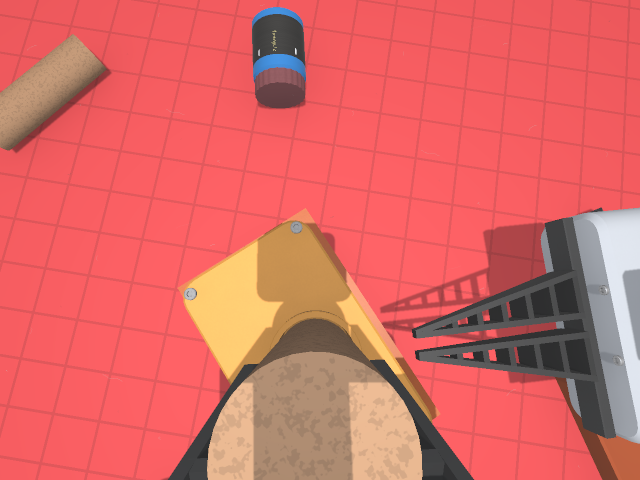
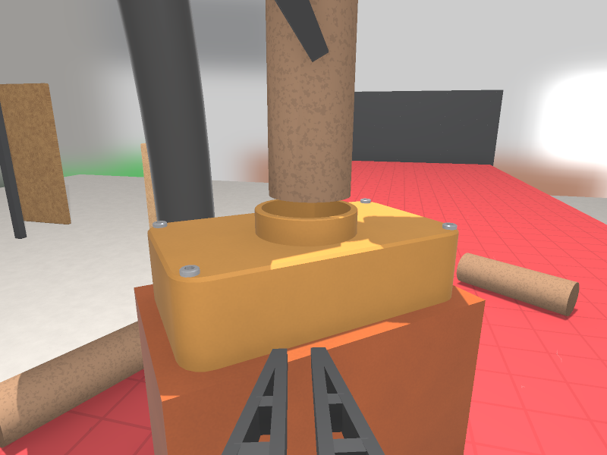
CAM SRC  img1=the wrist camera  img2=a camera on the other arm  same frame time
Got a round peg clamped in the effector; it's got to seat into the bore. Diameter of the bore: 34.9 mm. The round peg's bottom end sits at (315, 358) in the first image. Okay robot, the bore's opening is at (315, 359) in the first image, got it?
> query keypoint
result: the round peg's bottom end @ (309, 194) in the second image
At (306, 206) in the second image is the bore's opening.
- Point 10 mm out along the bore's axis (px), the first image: (315, 363)
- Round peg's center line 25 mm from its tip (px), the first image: (315, 369)
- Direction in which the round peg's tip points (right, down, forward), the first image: [-0.01, 0.15, 0.99]
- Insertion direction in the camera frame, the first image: [-0.02, 0.15, 0.99]
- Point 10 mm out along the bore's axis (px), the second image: (306, 181)
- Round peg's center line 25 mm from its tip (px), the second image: (310, 127)
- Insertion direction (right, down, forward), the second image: [0.00, 0.96, 0.27]
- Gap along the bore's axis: 5.0 mm
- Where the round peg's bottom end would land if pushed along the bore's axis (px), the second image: (309, 206)
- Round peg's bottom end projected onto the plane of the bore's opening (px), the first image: (315, 356)

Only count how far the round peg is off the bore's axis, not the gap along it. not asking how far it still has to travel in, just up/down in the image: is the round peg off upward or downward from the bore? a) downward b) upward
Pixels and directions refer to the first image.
b
